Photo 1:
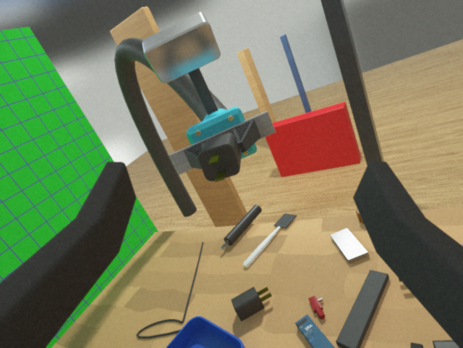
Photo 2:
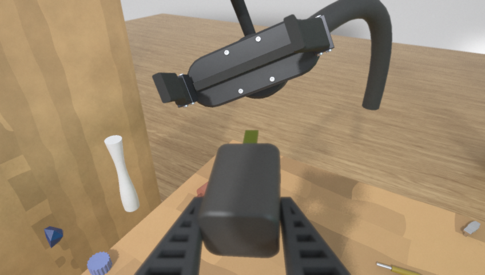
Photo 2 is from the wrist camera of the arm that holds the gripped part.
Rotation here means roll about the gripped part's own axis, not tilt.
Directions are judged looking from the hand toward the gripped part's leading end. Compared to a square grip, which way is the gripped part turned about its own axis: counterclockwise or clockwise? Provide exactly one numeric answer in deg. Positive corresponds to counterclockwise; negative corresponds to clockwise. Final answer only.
6

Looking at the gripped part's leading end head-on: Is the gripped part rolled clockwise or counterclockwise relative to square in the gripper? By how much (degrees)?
Clockwise, 6°

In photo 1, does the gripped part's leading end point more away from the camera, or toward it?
Toward
